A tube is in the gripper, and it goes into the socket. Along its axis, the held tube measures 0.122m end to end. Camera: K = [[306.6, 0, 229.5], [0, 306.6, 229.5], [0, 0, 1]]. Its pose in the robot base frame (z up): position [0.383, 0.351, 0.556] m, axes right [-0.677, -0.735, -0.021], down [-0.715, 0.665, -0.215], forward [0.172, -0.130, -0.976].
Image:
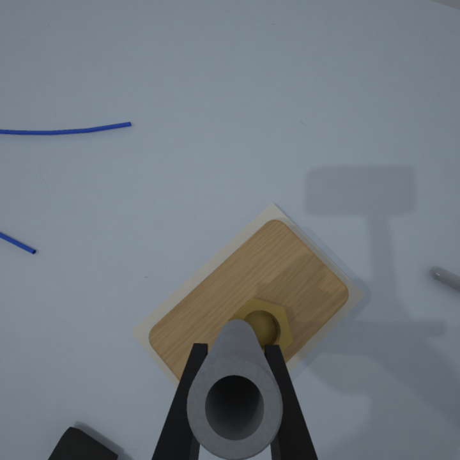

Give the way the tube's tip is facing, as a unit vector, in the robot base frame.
[0.00, 0.00, -1.00]
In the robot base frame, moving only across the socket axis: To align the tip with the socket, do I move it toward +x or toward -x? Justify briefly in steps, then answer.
Move to the right ≈ 14.5 mm, along [-0.68, -0.74, 0.00]
Move toward the bottom of the picture ≈ -3.4 mm, along [-0.74, 0.68, 0.00]
x: 14.5 × -0.68 + -3.4 × -0.74 = -7.3 mm
Answer: -x
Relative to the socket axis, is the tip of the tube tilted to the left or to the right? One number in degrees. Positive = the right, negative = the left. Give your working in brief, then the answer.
Tip at [236, 337]
50 mm back along its center line: [236, 351]
If it were straight, that would be at [237, 351]
The difference has a component of 0.6 px to the left
At about 2.22 px/mm, that's 0.6 / 2.22 = 0.3 mm
Its tail end leans asin(0.3 / 50) = 0° that way
Answer: 0
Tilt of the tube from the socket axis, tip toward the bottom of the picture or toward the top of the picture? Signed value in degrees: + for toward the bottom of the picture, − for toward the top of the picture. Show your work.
Tip at [236, 337]
50 mm back along its center line: [236, 351]
If it were straight, that would be at [237, 351]
The difference has a component of 0.0 px toward the bottom of the picture
At about 2.36 px/mm, that's 0.0 / 2.36 = 0.0 mm
Its tail end leans asin(0.0 / 50) = 0° that way
Answer: 0
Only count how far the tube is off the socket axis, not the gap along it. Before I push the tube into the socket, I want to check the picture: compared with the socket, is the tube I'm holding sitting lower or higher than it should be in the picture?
lower
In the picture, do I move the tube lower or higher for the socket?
Move it higher in the picture.
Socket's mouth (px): [260, 331]
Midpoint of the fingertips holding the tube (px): [236, 357]
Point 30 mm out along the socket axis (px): [264, 337]
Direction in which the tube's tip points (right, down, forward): [0.03, 0.21, 0.98]
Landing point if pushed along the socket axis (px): [236, 336]
